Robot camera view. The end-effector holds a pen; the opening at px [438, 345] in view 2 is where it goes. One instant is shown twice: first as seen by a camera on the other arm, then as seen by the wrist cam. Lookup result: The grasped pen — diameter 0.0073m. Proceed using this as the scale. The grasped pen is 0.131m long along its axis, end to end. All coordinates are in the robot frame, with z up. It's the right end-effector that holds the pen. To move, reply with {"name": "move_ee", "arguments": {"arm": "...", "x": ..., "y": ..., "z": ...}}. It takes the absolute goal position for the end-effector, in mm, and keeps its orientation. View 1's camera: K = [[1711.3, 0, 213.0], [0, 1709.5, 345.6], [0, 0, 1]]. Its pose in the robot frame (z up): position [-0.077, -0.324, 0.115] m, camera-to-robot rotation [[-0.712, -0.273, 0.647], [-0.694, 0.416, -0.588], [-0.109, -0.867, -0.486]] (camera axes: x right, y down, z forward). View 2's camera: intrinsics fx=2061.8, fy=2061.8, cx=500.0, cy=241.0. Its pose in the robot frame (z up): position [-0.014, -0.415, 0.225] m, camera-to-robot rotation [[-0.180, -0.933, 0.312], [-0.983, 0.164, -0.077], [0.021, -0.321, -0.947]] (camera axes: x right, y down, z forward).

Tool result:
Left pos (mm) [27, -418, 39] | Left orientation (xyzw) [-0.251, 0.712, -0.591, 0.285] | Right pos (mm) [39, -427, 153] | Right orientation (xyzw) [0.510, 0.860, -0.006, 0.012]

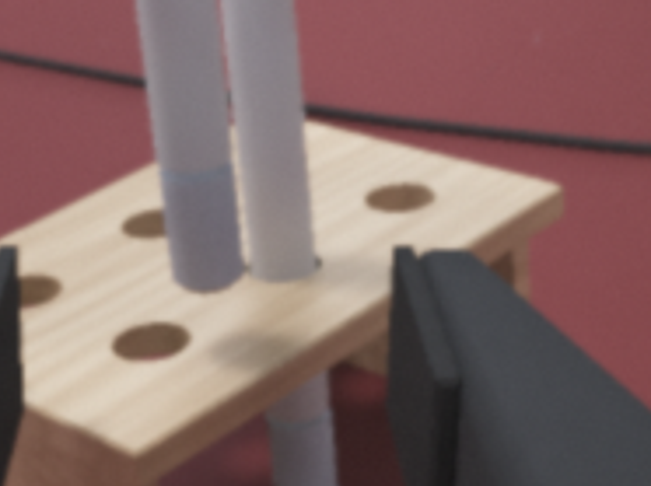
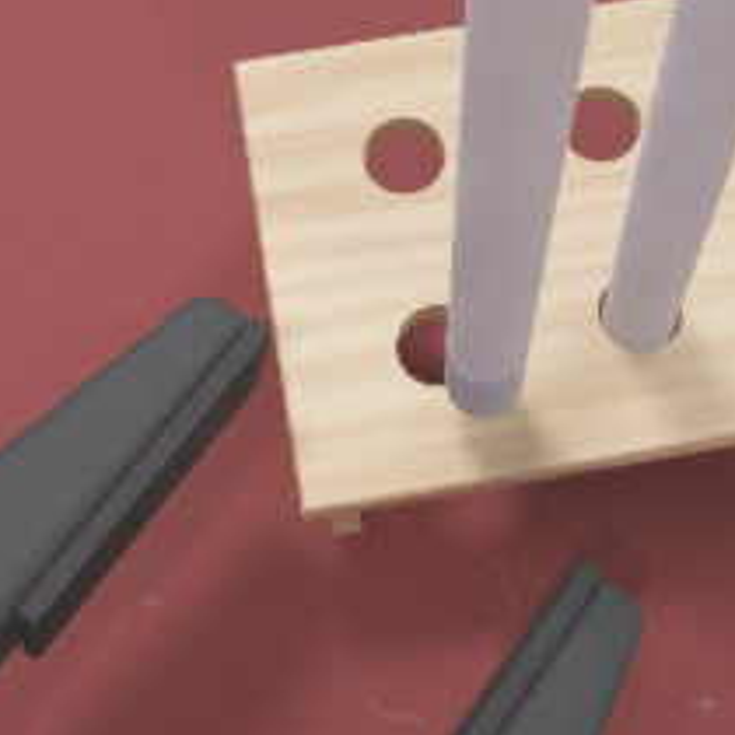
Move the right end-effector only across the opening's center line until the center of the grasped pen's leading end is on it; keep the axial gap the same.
{"name": "move_ee", "arguments": {"arm": "right", "x": 45, "y": -424, "z": 153}}
